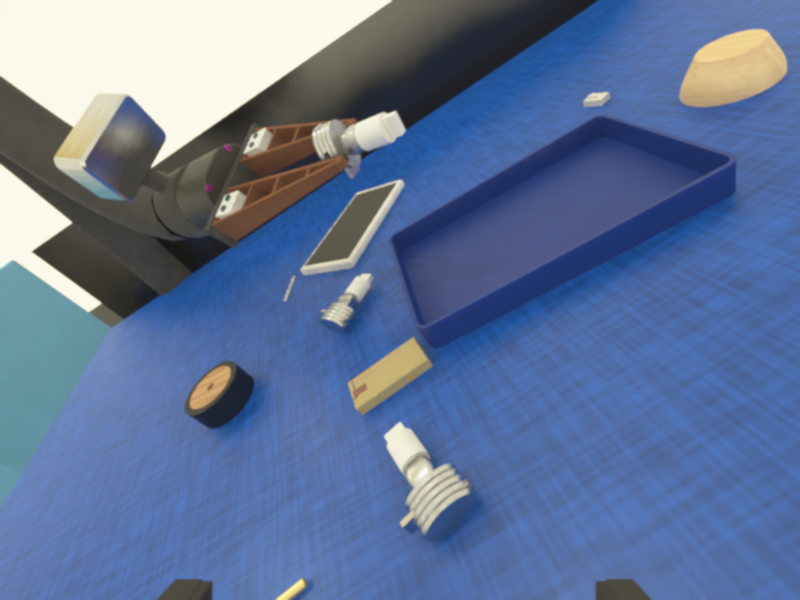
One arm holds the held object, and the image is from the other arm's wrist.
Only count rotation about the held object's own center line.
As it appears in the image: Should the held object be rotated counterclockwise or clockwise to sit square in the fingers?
Counterclockwise
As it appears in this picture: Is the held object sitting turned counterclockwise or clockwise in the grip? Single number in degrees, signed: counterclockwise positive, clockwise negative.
-19
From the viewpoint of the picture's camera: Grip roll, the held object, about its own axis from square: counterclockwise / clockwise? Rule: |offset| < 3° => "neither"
Clockwise
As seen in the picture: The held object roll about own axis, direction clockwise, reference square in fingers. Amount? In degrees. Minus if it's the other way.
19
